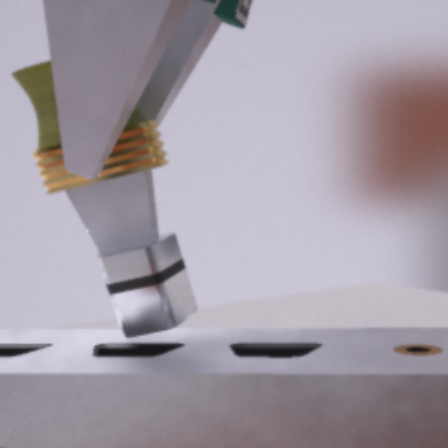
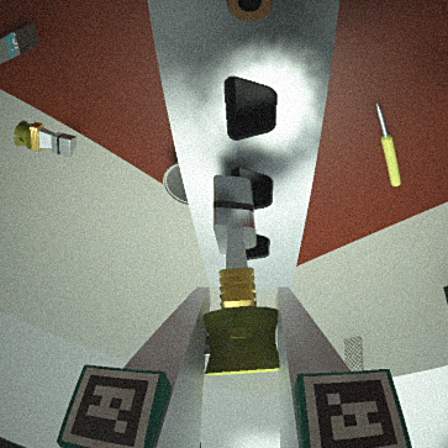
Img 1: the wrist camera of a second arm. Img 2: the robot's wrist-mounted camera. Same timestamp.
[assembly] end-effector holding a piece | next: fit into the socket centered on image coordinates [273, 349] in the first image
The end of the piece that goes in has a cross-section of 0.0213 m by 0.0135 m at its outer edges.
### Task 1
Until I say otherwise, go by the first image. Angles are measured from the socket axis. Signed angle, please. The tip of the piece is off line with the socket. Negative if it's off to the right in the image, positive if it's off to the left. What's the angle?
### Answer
-13°

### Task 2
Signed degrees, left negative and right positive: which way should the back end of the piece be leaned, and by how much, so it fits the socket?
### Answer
+13°

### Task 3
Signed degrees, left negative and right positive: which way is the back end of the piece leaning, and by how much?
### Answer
-13°

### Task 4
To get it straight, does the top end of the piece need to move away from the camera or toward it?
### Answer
Away

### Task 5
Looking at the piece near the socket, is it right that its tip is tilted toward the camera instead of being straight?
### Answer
No

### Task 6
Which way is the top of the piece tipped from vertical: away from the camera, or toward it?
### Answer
toward

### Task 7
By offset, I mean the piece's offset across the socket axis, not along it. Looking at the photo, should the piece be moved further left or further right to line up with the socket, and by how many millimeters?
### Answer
Further right, 29.5 mm

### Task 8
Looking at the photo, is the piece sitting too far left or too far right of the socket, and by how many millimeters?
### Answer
Too far left, 29.5 mm

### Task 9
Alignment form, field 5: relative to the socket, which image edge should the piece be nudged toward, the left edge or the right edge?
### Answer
Right edge

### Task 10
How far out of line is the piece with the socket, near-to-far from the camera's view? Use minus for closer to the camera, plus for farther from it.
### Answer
+13.0 mm

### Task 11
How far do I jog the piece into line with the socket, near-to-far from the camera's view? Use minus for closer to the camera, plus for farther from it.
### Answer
-13.0 mm

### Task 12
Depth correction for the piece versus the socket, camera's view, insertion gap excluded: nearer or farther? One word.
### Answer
nearer
